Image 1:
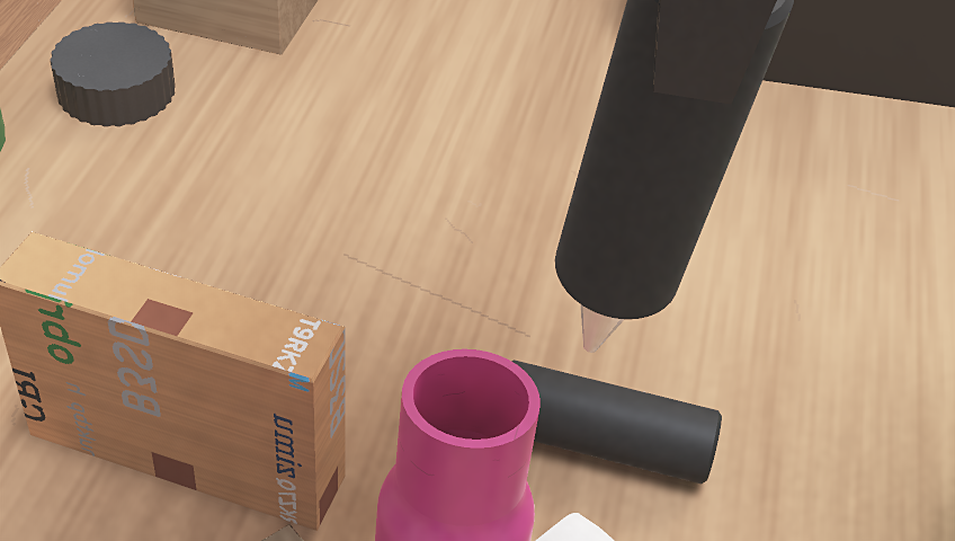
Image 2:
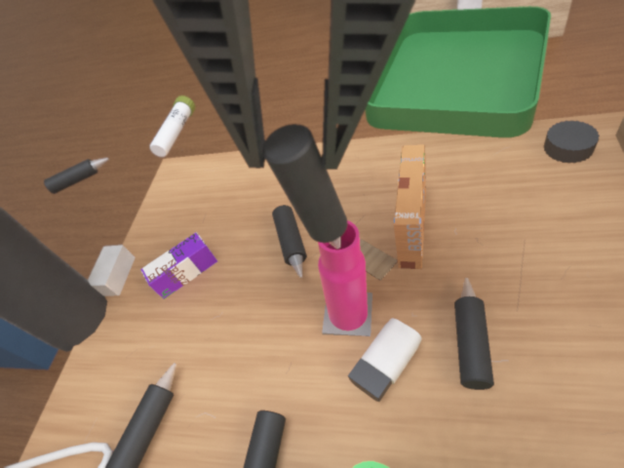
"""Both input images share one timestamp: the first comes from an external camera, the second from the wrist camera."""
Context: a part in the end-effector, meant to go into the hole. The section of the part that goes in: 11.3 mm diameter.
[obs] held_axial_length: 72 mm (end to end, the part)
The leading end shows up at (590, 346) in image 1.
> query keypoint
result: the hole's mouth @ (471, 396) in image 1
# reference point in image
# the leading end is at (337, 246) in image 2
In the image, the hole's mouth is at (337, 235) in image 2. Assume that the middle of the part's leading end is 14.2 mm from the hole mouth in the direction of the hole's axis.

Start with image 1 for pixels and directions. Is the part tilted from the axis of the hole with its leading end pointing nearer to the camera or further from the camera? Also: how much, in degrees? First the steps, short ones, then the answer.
Leading end at (590, 346)
50 mm back along its center line: (670, 112)
If it were straight, that would be at (648, 68)
The difference has a component of 33.6 px nearer to the camera
At about 3.91 px/mm, that's 33.6 / 3.91 = 8.6 mm
Its tail end leans asin(8.6 / 50) = 10° that way, so its leading end points further from the camera
Final answer: further, 10 degrees
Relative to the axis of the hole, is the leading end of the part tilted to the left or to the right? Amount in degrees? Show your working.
Leading end at (590, 346)
50 mm back along its center line: (670, 112)
If it were straight, that would be at (648, 68)
The difference has a component of 26.5 px to the right
At about 7.75 px/mm, that's 26.5 / 7.75 = 3.4 mm
Its tail end leans asin(3.4 / 50) = 4° that way, so its leading end points to the left
Final answer: left, 4 degrees
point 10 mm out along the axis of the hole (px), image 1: (477, 351)
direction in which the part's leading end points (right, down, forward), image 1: [-0.14, 0.64, 0.76]
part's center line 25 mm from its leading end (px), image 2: (323, 217)
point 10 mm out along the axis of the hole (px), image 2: (336, 223)
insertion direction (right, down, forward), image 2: [0.13, 0.60, 0.79]
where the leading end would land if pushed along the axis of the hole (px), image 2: (340, 262)
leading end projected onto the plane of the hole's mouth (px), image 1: (577, 410)
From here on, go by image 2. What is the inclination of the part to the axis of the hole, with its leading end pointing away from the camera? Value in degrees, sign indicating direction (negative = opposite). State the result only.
3
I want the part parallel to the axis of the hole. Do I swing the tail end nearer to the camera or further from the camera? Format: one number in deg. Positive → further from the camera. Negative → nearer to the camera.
3
